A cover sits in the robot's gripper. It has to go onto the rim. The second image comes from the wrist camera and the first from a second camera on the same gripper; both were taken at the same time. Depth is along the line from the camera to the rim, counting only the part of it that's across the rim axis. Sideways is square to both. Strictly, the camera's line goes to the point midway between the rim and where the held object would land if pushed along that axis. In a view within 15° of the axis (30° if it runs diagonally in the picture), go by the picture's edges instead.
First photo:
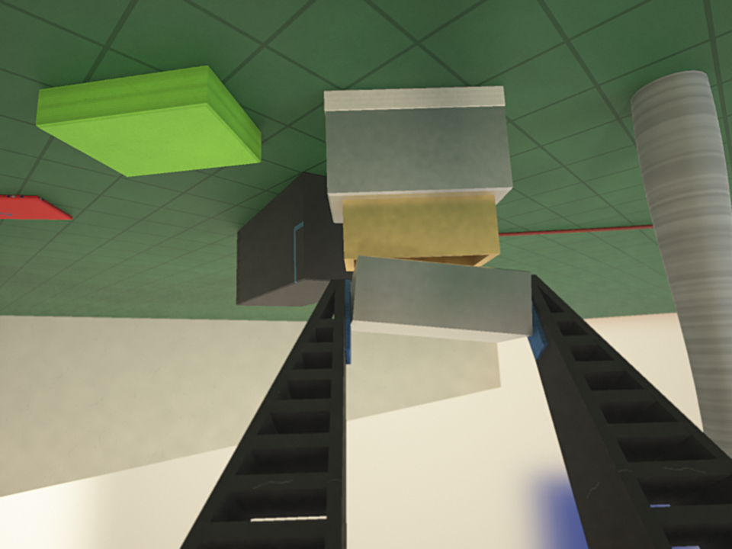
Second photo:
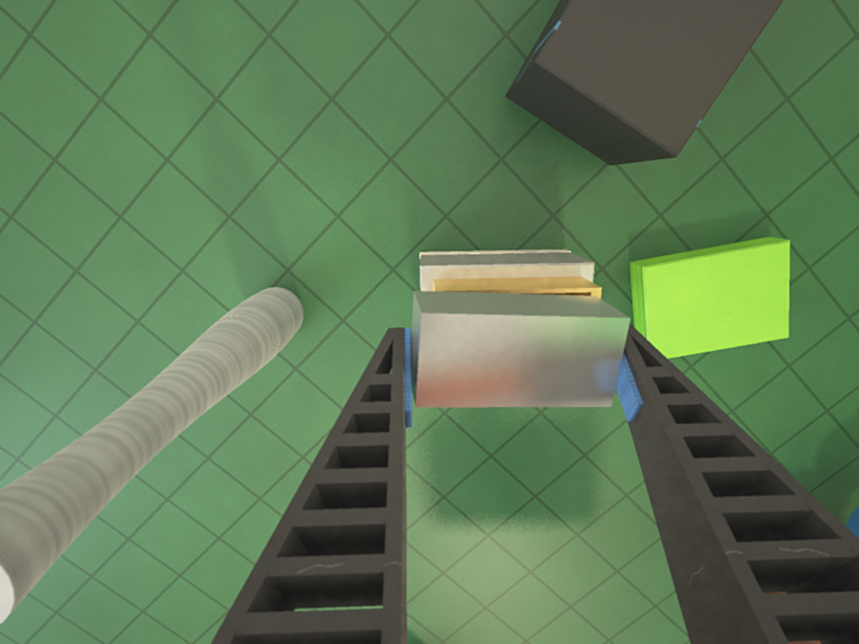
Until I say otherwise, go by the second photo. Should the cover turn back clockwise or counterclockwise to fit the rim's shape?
counterclockwise
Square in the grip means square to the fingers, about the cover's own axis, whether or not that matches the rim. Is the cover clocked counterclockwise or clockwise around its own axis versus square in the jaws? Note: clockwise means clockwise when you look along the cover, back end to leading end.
clockwise
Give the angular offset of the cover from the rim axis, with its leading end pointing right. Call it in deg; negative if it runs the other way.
-3
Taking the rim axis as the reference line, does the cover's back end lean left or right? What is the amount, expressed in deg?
3° right
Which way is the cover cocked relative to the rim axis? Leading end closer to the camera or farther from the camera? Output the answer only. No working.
closer
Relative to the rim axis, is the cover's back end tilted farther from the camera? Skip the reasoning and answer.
yes
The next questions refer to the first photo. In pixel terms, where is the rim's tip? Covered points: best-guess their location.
[417, 262]
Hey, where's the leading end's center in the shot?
[434, 273]
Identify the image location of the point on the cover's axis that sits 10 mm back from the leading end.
[433, 306]
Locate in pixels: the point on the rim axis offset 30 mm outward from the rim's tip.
[424, 365]
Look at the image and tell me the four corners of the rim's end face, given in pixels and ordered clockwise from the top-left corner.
[344, 259], [500, 253], [481, 266], [346, 271]
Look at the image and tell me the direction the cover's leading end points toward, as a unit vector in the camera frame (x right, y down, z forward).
[0.07, -0.97, 0.25]
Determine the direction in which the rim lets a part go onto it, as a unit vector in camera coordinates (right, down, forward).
[-0.04, -0.98, 0.17]
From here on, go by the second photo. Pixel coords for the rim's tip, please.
[517, 324]
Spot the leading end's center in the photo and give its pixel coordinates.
[502, 334]
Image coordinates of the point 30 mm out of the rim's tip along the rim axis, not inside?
[544, 363]
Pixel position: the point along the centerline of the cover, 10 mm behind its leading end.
[513, 350]
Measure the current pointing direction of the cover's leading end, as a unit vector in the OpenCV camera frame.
[-0.12, -0.34, 0.93]
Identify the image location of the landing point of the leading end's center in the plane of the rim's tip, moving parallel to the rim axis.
[499, 331]
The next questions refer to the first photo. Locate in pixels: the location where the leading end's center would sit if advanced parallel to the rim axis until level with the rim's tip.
[434, 261]
